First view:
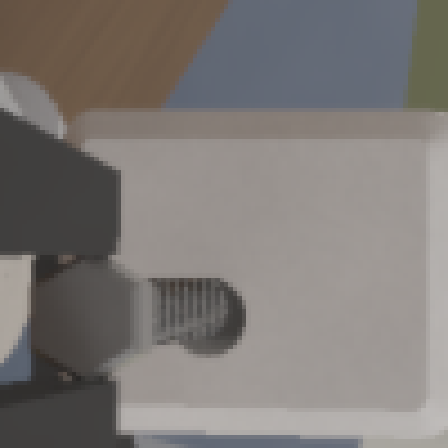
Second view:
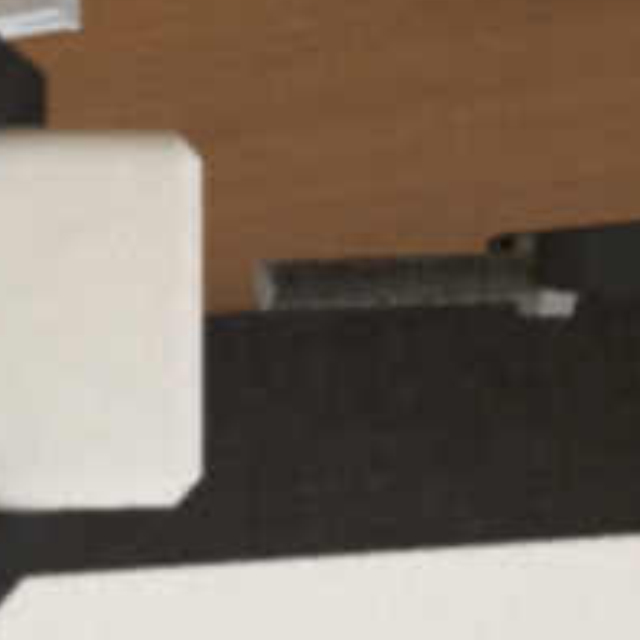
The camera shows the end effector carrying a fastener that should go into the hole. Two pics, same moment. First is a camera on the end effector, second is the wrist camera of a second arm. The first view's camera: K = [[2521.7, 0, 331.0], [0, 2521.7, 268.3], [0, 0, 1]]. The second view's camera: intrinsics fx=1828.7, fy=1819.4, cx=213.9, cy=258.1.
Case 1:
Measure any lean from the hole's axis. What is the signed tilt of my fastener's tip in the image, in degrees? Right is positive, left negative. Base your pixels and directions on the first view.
2°

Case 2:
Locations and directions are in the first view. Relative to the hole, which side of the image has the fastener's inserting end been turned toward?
Right

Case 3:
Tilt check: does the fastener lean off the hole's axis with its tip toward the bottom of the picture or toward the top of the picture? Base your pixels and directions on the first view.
down

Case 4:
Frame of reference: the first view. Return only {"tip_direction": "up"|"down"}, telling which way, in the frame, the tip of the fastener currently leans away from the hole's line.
{"tip_direction": "down"}

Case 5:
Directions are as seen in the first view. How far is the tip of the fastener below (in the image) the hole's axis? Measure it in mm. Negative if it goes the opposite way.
-0.9

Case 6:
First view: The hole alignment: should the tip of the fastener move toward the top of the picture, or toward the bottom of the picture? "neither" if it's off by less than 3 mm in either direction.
neither

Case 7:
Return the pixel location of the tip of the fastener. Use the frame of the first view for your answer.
(199, 307)

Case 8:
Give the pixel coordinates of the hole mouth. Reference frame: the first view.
(207, 317)

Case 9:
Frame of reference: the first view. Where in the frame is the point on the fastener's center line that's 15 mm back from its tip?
(132, 313)

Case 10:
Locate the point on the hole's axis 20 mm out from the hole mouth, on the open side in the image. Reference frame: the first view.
(130, 337)

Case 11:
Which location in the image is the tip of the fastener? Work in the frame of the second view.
(260, 284)

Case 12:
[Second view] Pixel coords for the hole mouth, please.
(186, 274)

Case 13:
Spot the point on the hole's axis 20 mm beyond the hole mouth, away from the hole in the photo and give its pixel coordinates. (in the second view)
(444, 273)

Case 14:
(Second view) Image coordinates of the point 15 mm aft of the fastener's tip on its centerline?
(449, 278)

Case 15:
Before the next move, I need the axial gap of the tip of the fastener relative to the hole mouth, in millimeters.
5.9

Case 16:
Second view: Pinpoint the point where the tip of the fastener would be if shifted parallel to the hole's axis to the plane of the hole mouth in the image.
(184, 285)

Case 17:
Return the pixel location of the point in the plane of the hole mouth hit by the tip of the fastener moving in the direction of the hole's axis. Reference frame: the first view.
(219, 302)
